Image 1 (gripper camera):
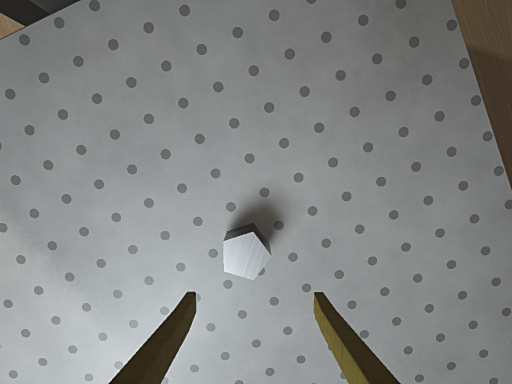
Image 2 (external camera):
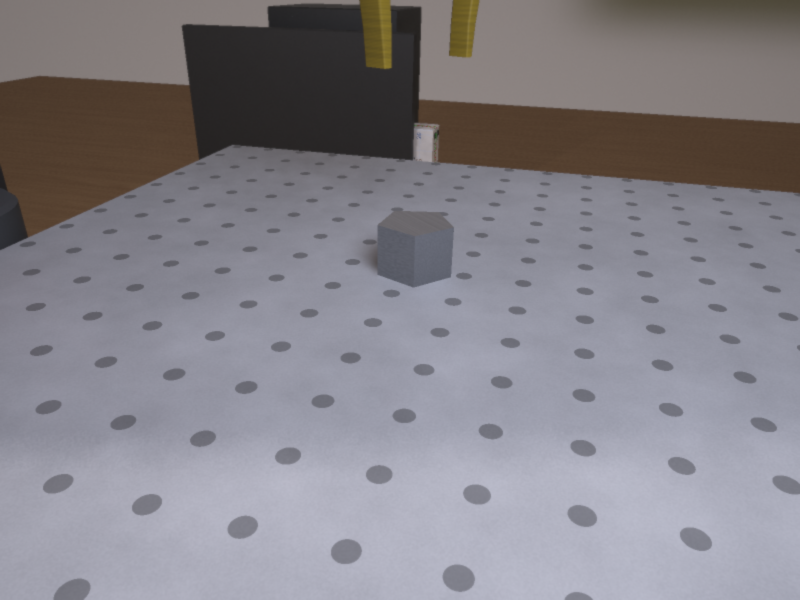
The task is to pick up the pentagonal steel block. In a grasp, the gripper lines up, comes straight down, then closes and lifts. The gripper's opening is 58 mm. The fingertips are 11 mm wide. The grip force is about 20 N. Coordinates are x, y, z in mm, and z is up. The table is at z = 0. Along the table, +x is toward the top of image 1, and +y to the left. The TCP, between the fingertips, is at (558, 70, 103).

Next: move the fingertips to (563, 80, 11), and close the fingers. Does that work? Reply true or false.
true
